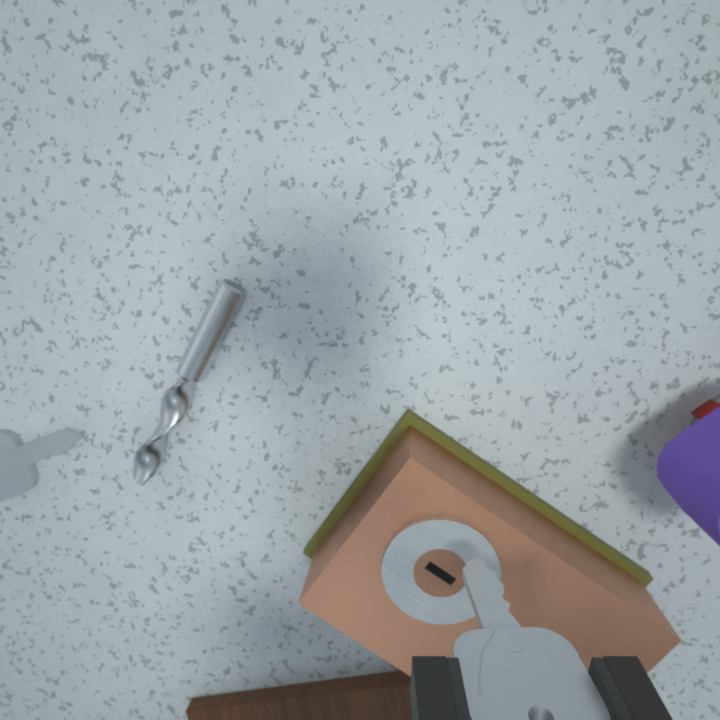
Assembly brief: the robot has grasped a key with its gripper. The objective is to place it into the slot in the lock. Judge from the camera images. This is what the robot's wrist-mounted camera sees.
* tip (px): (476, 563)
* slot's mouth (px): (440, 573)
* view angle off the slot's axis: 35.1 deg
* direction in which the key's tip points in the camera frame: [-0.05, -0.29, 0.96]
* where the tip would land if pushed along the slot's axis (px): (470, 536)
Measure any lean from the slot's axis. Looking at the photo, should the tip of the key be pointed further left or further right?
It should be pointed further right.
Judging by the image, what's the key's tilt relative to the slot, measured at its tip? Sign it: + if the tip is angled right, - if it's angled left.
-7.2°
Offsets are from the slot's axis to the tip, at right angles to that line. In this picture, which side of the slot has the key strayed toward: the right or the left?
It has strayed toward the right.
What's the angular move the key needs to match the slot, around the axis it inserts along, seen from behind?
34.0 degrees clockwise
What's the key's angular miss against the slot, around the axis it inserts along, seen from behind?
34.0 degrees counterclockwise
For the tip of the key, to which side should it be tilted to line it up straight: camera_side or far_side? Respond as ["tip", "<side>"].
["tip", "far_side"]
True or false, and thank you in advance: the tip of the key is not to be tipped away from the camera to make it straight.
False
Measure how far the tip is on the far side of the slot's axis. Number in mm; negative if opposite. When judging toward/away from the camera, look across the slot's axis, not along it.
-9.6
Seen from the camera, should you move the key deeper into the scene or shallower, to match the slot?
Deeper
